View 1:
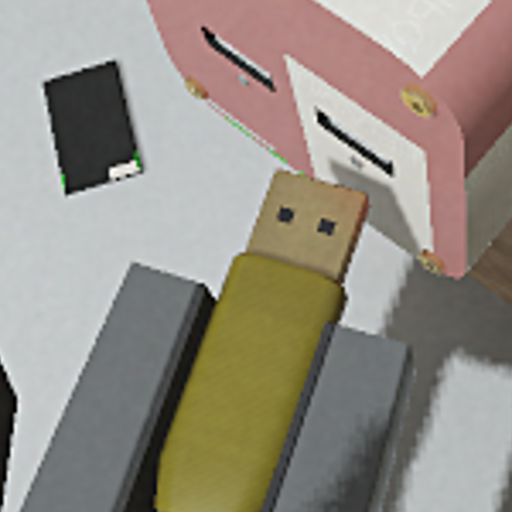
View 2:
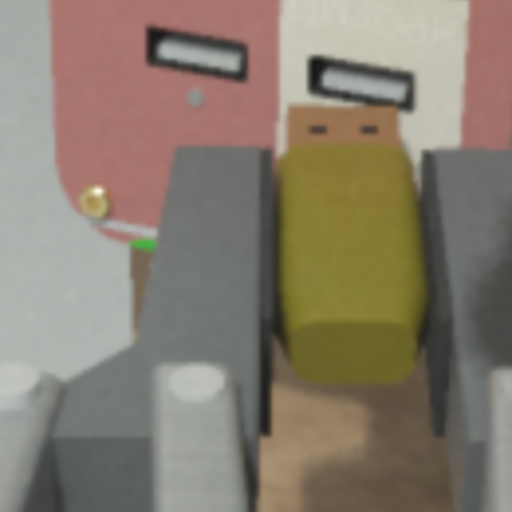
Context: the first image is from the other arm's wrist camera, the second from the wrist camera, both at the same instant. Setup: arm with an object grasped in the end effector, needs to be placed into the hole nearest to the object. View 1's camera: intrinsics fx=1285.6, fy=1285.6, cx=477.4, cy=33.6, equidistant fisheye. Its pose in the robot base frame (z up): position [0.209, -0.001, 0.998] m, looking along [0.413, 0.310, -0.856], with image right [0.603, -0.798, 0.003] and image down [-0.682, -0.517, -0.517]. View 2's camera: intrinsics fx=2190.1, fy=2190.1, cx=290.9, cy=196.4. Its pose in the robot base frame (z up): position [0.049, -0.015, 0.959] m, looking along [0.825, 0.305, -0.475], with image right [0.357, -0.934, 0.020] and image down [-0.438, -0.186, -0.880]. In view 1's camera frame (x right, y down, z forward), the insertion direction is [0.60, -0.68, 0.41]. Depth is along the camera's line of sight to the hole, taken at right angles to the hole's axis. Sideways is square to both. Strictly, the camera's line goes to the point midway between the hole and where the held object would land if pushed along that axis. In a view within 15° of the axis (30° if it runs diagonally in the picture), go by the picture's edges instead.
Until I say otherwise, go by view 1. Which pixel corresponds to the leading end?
[323, 186]

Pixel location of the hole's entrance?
[354, 142]

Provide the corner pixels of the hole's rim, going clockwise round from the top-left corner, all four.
[314, 105], [392, 161], [395, 179], [318, 124]

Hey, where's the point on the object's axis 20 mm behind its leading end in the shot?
[270, 335]

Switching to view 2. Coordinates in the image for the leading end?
[341, 122]

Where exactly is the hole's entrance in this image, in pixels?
[361, 83]

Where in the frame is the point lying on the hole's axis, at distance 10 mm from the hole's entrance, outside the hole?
[330, 120]

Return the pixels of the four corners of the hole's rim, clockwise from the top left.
[308, 53], [416, 72], [414, 114], [307, 94]

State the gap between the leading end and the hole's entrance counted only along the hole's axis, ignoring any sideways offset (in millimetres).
6

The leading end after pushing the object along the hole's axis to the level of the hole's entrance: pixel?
[361, 99]

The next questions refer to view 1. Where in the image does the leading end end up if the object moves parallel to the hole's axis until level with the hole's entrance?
[356, 149]

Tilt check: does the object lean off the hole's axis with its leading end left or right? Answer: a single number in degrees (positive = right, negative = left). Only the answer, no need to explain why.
-20

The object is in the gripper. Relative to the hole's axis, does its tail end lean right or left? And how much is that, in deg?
20 deg right

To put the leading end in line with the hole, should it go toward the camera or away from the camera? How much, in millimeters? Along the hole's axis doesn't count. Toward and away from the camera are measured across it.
2 mm toward

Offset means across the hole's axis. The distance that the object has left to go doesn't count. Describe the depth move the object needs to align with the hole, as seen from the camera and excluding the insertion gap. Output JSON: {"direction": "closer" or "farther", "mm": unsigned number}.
{"direction": "closer", "mm": 2}

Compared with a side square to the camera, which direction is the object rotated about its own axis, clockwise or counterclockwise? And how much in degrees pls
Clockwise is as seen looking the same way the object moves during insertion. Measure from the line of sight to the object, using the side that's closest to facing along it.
14 deg counterclockwise

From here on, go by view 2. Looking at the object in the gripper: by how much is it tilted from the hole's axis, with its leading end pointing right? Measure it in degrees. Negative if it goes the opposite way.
-19

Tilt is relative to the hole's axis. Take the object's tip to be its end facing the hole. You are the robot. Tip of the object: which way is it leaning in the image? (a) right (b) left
b
